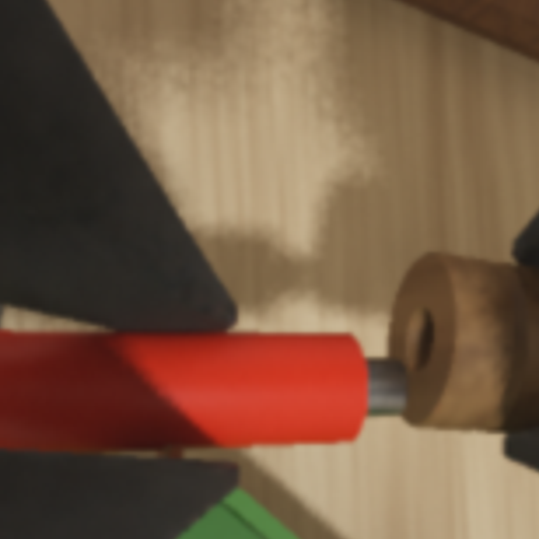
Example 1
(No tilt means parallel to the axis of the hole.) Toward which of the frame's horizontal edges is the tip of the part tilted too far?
Toward the top edge
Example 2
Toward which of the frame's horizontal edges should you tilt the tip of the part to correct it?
Toward the bottom edge
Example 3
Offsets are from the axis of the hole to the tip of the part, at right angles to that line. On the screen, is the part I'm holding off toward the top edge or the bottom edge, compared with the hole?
bottom
